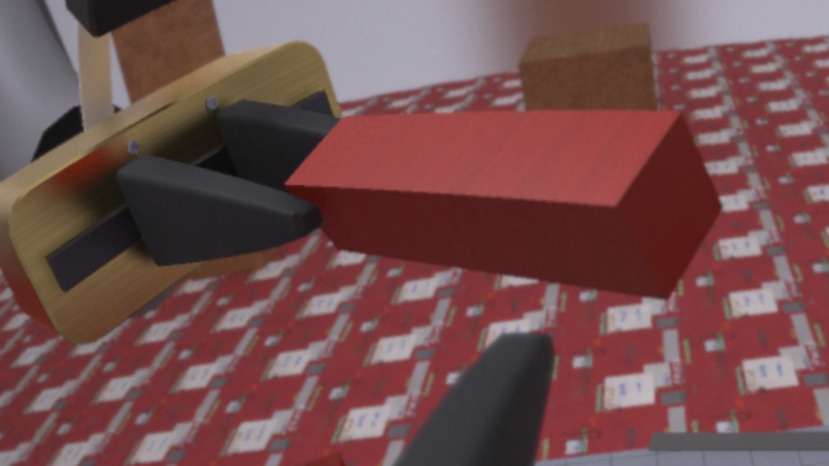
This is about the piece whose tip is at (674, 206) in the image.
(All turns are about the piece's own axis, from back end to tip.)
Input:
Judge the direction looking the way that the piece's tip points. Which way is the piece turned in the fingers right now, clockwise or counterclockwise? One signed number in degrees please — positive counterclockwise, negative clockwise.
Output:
-18
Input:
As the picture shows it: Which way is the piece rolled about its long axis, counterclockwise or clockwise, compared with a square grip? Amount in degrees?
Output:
counterclockwise, 18°
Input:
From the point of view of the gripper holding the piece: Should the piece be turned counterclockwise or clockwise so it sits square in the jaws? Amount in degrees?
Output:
counterclockwise, 18°
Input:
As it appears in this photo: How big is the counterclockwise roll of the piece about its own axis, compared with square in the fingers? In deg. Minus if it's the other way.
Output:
18
